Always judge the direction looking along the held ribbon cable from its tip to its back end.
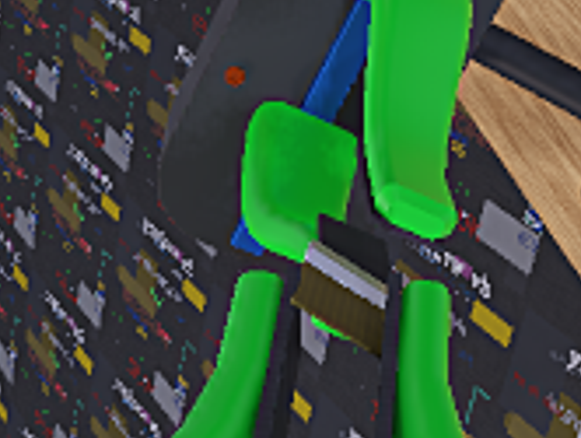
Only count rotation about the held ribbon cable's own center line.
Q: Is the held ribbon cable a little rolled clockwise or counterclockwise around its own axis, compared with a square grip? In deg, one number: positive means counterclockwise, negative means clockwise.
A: 31
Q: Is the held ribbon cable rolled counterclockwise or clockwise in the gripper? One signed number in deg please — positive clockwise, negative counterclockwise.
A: -31
